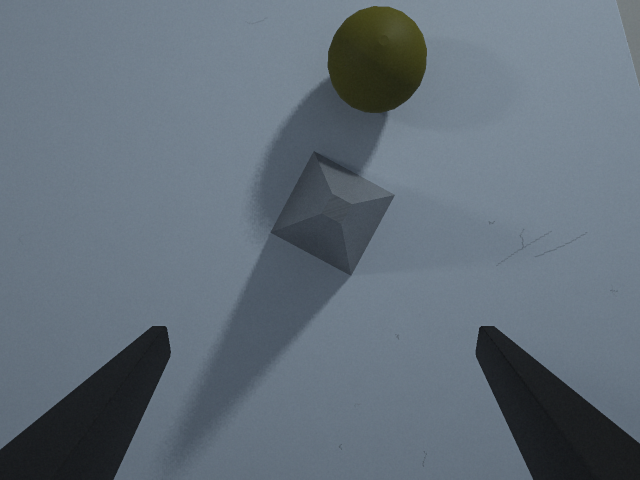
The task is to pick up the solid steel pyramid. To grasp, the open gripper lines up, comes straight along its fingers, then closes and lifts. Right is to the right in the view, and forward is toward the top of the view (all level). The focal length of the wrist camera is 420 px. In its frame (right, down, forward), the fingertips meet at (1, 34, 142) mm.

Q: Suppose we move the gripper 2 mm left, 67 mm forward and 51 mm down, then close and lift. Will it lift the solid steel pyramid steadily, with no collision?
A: No.
